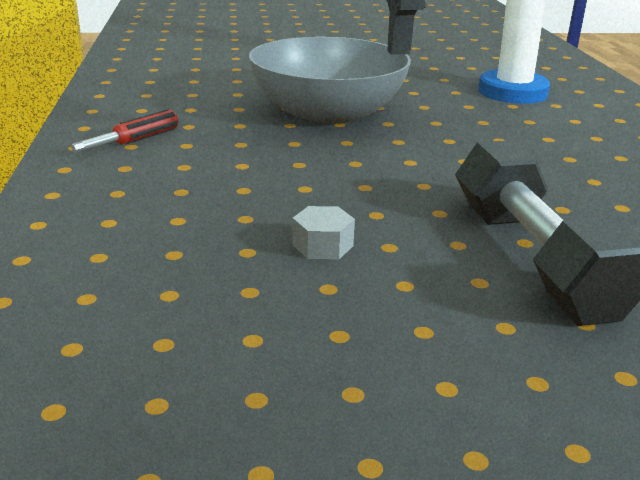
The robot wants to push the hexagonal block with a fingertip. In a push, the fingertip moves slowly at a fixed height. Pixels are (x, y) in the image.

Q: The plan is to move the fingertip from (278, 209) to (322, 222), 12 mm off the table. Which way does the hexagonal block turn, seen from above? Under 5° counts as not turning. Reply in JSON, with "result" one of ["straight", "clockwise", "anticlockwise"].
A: {"result": "clockwise"}
